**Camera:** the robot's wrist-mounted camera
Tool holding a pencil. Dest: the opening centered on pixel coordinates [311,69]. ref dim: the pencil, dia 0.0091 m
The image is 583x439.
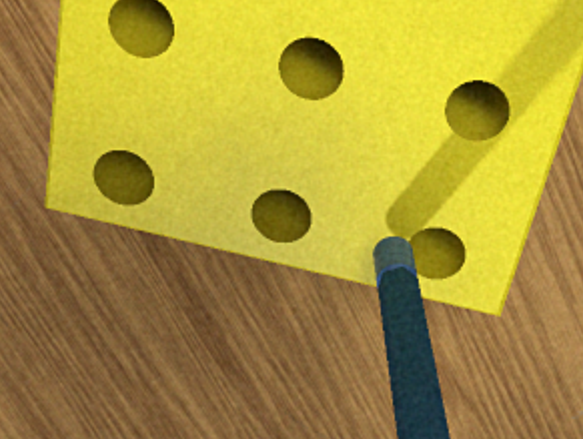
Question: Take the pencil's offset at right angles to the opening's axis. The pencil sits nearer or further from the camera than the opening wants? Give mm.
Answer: Further, 34.0 mm.
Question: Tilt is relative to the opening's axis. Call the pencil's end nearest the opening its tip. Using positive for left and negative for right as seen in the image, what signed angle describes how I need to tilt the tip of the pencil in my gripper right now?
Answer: -10°
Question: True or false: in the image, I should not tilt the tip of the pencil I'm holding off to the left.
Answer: True
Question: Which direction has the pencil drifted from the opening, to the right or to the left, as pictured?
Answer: It has drifted to the right.
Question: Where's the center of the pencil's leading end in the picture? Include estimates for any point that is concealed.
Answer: (392, 250)
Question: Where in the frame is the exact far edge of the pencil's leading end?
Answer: (388, 263)
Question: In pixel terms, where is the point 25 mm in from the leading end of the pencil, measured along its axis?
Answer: (403, 315)
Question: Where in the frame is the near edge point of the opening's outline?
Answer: (319, 38)
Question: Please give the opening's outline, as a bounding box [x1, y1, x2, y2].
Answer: [278, 37, 343, 99]
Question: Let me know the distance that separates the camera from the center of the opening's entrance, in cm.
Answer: 20.5 cm
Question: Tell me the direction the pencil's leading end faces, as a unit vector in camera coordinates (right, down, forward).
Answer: [-0.12, -0.48, 0.87]
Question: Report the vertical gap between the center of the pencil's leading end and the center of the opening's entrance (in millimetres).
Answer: 5.9
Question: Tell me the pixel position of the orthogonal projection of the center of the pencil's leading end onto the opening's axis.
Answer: (306, 78)
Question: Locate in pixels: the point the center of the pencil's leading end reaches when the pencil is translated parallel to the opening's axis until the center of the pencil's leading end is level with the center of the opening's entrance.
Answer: (394, 238)
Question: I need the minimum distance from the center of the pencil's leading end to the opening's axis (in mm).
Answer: 44.5
